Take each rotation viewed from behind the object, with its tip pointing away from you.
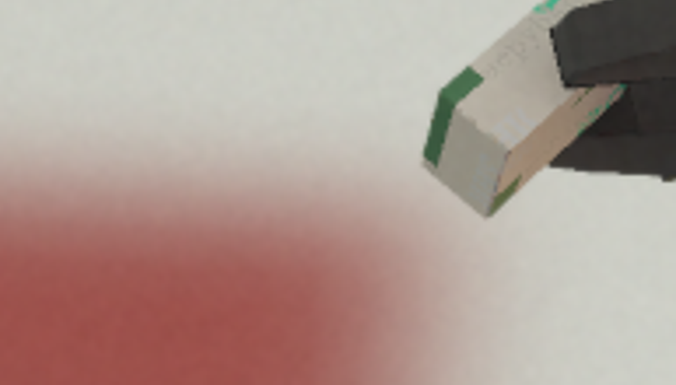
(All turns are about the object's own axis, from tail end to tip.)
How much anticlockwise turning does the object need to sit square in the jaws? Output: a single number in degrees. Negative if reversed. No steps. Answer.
15
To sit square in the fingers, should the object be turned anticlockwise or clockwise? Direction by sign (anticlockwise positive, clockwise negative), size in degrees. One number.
15
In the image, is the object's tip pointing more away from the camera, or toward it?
Toward
